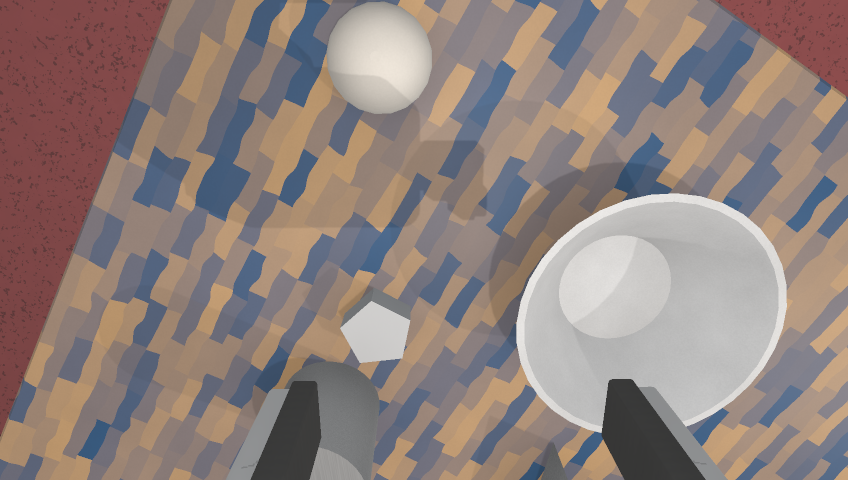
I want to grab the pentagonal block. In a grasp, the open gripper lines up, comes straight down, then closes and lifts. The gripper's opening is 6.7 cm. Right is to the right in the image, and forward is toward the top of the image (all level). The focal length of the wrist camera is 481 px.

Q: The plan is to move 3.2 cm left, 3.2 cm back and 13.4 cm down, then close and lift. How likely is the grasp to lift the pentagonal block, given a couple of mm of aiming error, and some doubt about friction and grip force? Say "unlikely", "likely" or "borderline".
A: borderline

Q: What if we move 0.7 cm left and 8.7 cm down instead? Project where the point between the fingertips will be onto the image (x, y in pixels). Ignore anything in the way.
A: (426, 272)

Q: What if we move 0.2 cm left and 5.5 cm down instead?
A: (442, 306)

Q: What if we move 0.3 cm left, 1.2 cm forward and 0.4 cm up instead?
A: (453, 372)

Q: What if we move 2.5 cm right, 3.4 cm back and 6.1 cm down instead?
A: (513, 381)

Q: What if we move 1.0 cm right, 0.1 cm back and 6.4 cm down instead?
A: (474, 297)

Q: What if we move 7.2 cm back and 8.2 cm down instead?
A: (442, 428)

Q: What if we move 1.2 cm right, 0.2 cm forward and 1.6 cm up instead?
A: (530, 448)

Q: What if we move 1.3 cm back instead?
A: (461, 453)
